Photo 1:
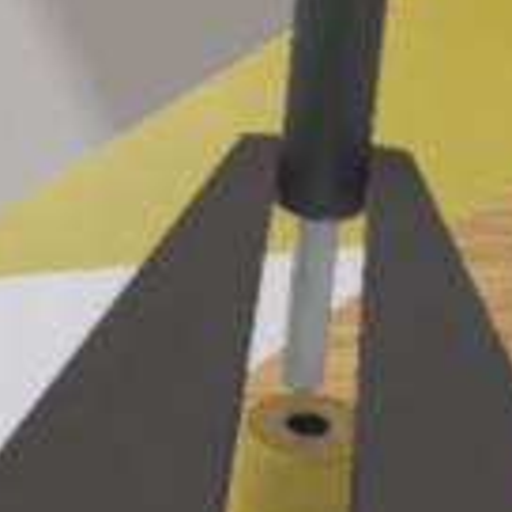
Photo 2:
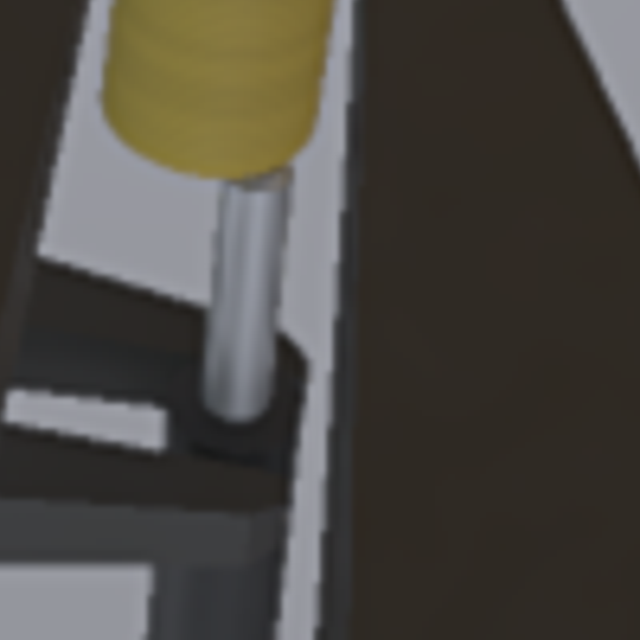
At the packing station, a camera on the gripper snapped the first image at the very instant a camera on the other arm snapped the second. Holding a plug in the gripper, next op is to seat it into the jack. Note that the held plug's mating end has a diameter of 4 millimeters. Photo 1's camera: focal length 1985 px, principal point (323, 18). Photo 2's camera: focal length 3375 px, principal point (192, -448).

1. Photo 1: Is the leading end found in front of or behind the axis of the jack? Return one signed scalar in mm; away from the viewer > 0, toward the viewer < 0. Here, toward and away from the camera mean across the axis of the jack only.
3.2

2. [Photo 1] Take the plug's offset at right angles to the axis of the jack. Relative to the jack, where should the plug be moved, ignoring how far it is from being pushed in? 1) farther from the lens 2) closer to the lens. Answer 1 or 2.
2

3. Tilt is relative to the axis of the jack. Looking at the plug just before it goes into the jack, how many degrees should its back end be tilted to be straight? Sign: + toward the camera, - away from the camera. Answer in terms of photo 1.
+2°

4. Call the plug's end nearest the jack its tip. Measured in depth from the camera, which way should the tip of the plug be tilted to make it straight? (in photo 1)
Away from the camera

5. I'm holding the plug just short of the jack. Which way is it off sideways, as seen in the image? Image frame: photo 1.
Left.

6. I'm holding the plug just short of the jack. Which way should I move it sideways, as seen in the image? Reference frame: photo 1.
Right.

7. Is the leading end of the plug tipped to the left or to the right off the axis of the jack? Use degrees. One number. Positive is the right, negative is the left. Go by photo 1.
0
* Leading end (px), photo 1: (301, 385)
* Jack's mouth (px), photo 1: (308, 424)
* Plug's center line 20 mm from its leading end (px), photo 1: (322, 182)
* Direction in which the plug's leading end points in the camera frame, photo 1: [-0.10, 0.95, 0.31]
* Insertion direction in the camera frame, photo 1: [-0.10, 0.93, 0.34]
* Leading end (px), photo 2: (258, 160)
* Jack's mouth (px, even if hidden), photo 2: (208, 110)
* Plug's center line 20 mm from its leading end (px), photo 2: (232, 428)
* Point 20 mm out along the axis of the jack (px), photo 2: (172, 377)
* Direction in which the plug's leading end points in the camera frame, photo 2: [0.07, -0.86, -0.50]
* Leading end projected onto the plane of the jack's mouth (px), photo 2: (263, 132)
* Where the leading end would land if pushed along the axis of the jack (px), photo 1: (299, 405)
